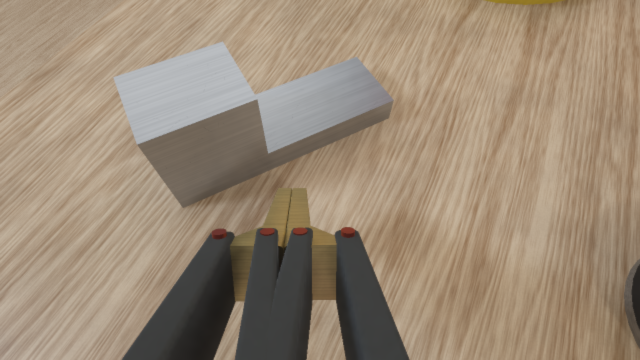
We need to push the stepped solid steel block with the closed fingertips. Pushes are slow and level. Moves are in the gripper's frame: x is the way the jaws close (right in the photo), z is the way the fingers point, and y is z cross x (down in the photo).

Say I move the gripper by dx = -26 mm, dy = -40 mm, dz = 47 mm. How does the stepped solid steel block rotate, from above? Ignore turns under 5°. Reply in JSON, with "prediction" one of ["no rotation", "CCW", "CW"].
{"prediction": "CCW"}

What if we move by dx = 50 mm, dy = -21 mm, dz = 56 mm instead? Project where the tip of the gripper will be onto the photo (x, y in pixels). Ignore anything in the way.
(382, 136)

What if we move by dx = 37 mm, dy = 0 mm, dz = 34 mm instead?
(364, 183)
